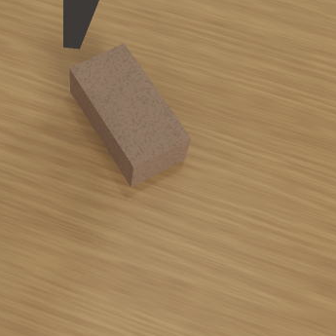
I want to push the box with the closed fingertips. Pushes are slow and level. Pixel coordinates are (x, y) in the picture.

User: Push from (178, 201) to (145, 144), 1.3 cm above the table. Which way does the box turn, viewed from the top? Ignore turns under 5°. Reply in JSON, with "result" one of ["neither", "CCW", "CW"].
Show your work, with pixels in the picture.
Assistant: In the picture, it goes mostly up.
The center of mass is at (127, 113).
The push's line passes through the center of mass.
Pushing up, through the center of mass, slides it with almost no turn.
Answer: {"result": "neither"}
